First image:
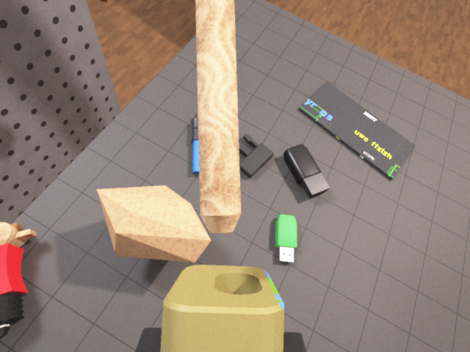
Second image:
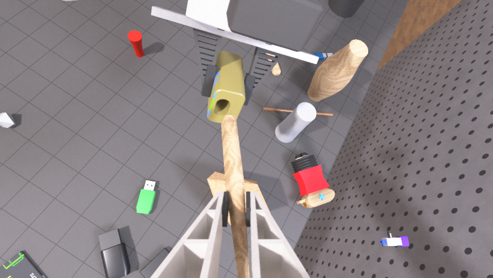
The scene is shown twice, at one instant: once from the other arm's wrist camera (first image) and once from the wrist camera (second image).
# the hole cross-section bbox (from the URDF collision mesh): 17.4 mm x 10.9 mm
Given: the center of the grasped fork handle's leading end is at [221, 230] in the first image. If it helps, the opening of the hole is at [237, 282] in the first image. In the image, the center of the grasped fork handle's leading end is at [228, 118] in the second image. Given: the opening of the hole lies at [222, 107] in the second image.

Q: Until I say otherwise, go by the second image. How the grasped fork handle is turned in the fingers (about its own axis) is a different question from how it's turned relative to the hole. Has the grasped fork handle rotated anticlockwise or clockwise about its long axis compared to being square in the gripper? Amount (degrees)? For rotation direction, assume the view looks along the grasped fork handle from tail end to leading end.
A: 19.0° clockwise

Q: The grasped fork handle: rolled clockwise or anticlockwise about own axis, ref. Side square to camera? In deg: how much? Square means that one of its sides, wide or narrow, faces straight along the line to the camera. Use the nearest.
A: 19.7° clockwise

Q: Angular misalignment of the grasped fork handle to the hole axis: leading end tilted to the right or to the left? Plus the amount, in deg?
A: 4.1° left

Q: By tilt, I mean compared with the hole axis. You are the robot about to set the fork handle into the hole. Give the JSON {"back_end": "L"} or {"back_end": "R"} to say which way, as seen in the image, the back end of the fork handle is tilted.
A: {"back_end": "R"}

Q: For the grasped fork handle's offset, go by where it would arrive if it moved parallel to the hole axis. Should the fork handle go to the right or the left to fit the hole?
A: It should go to the left.

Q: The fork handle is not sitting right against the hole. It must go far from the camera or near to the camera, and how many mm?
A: Far from the camera, by 0.9 mm.

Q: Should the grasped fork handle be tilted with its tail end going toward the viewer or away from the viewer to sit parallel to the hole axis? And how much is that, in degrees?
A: 0.5° toward

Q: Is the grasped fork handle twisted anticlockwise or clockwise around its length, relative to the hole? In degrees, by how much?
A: 0.0°

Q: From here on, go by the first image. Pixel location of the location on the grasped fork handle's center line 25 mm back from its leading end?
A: [218, 125]

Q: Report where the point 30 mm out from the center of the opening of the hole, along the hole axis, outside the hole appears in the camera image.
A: [242, 157]

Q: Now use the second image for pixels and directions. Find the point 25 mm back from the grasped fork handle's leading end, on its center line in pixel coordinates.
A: [230, 145]

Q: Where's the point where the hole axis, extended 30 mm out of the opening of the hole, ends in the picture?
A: [221, 137]

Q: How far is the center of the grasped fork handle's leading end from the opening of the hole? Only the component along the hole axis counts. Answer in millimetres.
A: 12.3 mm

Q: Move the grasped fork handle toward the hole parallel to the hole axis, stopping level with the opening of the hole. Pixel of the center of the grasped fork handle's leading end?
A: [228, 106]

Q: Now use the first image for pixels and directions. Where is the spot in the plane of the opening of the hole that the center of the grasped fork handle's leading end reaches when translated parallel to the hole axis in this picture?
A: [219, 284]
